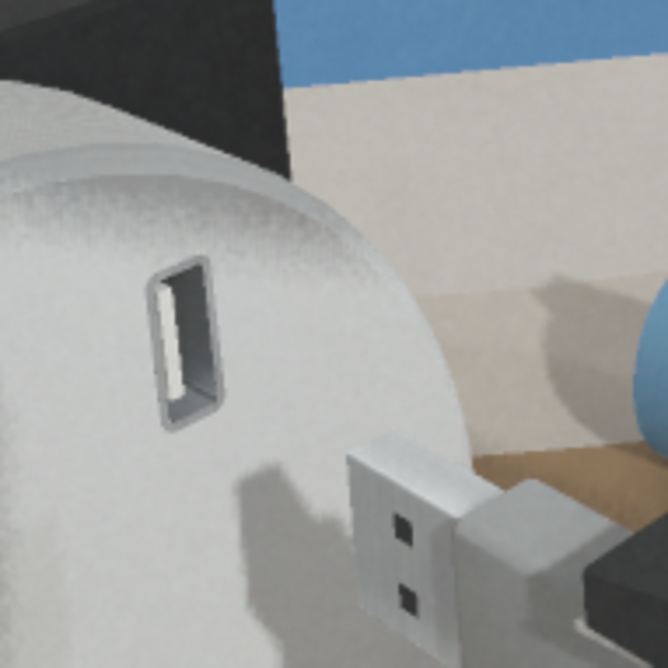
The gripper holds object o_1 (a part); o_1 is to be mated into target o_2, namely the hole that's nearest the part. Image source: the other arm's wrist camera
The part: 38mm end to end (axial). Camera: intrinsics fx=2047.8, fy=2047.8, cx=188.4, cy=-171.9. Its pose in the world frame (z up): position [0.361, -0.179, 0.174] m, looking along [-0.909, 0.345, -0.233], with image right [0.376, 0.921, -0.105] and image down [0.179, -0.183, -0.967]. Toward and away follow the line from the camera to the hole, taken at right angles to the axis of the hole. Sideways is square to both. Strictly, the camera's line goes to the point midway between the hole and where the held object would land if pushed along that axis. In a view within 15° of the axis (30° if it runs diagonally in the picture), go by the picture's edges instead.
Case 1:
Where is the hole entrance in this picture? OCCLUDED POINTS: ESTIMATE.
(185, 343)
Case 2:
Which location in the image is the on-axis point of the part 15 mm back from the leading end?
(531, 613)
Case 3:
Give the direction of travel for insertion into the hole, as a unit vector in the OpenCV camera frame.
[-0.60, -0.12, 0.79]
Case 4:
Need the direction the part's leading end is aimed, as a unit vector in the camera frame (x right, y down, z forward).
[-0.58, -0.14, 0.80]
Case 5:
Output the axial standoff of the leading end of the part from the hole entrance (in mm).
28.0
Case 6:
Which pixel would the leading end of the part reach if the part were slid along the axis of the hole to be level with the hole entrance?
(138, 379)
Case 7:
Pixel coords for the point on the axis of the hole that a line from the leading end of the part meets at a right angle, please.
(425, 472)
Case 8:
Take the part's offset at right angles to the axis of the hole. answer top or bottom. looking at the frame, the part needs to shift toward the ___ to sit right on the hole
top
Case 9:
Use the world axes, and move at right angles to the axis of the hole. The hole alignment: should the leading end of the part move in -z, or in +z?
+z
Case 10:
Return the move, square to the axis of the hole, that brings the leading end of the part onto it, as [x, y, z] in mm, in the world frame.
[-1.3, 4.8, 1.2]
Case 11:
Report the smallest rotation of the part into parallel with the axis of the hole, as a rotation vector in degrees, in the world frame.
[0, -1, 2]
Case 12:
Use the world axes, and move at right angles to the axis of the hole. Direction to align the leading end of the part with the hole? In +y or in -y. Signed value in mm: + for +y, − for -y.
4.8
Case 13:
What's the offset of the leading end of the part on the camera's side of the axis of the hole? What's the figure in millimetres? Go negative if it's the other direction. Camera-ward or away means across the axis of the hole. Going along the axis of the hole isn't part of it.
2.8
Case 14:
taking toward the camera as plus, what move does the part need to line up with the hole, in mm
-2.8 mm
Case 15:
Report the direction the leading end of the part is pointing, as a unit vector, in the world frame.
[-0.97, -0.23, 0.01]
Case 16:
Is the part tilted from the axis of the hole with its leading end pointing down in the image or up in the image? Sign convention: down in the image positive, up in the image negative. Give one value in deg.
-1
